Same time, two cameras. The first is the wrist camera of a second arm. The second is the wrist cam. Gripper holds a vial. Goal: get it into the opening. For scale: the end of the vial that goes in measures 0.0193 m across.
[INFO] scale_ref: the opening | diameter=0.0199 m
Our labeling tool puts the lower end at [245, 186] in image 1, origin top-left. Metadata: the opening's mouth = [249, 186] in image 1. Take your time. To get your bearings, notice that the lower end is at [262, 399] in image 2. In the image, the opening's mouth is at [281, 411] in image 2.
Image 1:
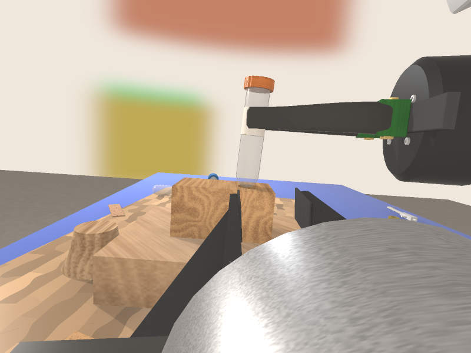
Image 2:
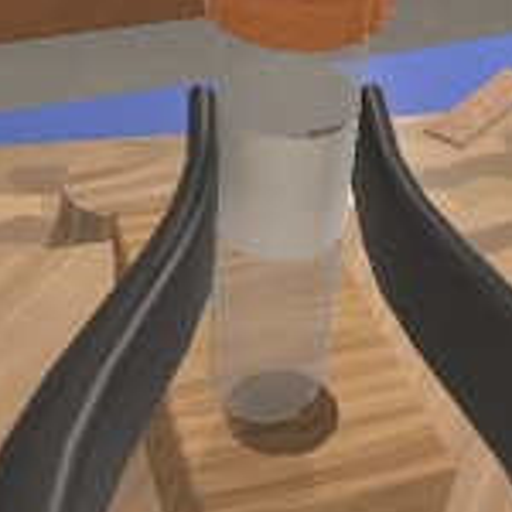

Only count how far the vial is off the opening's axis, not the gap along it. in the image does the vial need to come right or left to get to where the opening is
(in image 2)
right

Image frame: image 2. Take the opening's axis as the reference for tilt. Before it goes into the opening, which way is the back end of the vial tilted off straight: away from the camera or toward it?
The back end is tilted 3° toward the camera.

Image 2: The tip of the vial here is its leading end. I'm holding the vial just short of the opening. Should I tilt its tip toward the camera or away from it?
Toward the camera.

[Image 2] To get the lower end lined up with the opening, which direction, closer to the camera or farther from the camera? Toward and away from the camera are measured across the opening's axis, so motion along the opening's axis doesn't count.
closer
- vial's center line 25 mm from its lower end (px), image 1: [249, 157]
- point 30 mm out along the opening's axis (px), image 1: [252, 151]
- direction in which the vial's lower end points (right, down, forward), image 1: [-0.12, 0.98, 0.15]
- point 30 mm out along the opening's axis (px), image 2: [291, 286]
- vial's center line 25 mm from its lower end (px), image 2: [271, 301]
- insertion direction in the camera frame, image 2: [-0.01, 0.89, 0.45]
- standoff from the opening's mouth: 0.02 cm
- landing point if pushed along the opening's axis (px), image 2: [262, 400]
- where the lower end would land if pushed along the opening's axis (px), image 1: [245, 186]
